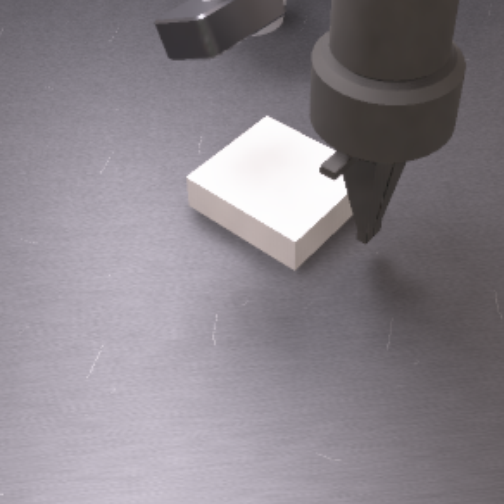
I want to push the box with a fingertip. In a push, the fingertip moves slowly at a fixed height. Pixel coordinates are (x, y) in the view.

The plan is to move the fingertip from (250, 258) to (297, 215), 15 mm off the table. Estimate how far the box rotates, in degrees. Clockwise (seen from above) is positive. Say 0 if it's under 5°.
-21
